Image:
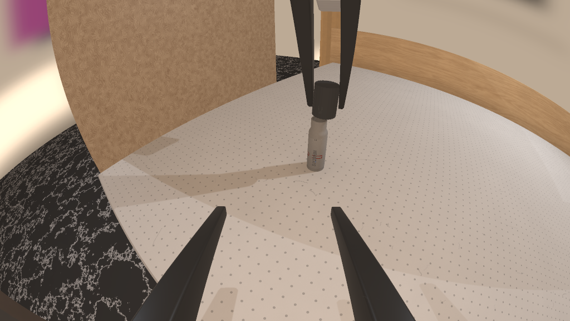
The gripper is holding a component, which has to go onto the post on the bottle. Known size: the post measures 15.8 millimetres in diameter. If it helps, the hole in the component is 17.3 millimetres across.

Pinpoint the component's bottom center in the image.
(323, 114)

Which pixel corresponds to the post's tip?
(319, 118)

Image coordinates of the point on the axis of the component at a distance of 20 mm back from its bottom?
(326, 94)

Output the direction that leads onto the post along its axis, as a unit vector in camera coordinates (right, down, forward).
[0.01, 0.80, 0.61]

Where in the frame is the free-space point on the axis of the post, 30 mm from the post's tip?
(321, 89)

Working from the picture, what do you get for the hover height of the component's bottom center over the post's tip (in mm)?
6.4 mm

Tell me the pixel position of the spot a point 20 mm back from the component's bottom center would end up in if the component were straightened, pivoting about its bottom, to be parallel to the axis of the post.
(325, 94)

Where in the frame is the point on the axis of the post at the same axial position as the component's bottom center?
(319, 112)

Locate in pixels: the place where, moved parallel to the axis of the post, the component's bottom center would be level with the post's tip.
(323, 120)

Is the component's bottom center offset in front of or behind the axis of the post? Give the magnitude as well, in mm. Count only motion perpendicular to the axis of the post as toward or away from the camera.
Hard to tell from this view: somewhere between 7.0 mm in front and 3.0 mm behind. A closer look or another angle would help.

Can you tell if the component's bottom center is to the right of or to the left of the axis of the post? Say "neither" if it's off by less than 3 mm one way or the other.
right

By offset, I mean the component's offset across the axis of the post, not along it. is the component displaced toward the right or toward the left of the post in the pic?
toward the right

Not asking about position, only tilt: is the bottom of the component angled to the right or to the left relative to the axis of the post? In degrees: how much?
left, 3 degrees
